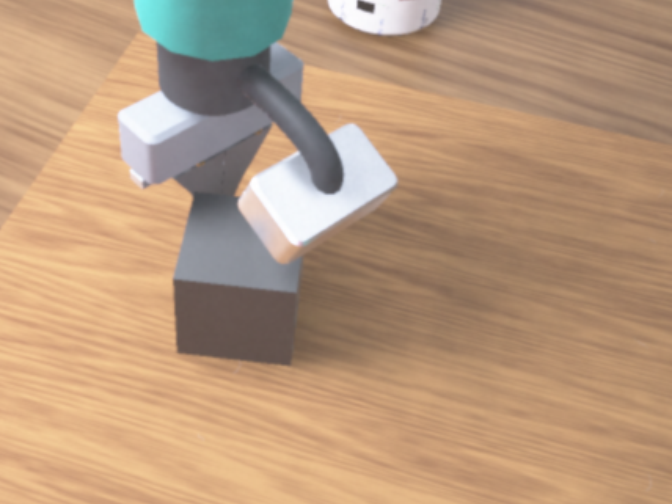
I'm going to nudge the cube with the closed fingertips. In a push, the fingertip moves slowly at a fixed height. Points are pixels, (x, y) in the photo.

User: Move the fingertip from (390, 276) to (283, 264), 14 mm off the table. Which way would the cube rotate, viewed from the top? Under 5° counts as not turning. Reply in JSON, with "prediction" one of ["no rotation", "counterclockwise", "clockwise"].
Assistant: {"prediction": "counterclockwise"}
